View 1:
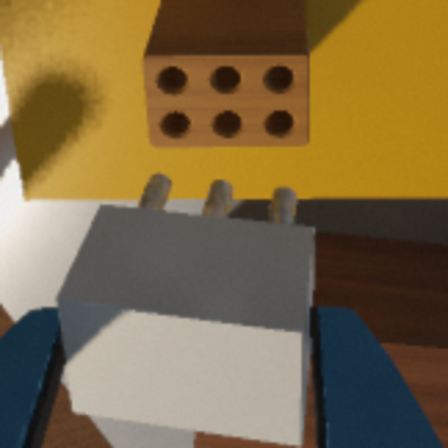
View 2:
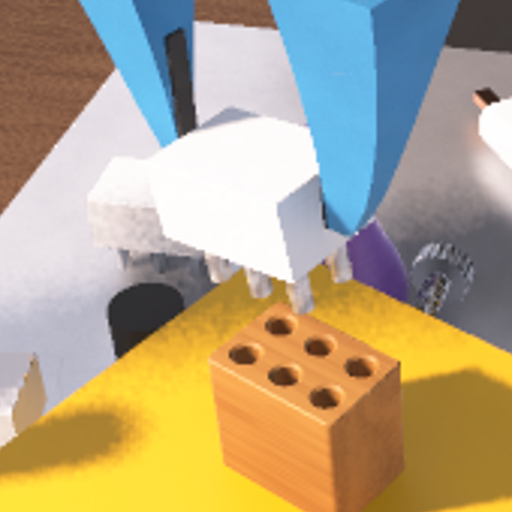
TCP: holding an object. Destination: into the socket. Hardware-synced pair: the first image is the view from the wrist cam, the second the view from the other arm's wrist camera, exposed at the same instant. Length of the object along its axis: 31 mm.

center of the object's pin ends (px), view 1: (222, 214)
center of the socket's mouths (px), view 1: (227, 102)
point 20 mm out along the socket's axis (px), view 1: (221, 164)
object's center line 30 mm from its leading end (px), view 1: (182, 369)
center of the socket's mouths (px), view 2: (303, 359)
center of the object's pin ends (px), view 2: (281, 276)
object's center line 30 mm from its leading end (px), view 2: (251, 155)
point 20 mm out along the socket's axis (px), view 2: (296, 291)
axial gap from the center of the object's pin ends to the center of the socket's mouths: 27.8 mm
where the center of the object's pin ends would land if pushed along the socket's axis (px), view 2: (291, 372)
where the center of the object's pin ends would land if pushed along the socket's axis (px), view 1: (231, 120)

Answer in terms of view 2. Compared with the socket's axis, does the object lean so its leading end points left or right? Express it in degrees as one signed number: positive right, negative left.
+6

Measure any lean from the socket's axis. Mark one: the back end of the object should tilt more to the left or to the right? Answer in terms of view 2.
right

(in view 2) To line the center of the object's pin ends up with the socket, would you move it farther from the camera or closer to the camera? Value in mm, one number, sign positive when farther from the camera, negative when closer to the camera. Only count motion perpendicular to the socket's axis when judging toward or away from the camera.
+3.9

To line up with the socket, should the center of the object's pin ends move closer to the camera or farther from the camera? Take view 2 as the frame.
farther

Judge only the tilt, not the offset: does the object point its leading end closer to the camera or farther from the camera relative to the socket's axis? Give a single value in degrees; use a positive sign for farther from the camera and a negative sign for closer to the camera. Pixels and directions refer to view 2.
-5

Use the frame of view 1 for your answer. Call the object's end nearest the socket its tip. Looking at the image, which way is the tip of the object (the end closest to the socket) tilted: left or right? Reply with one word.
right
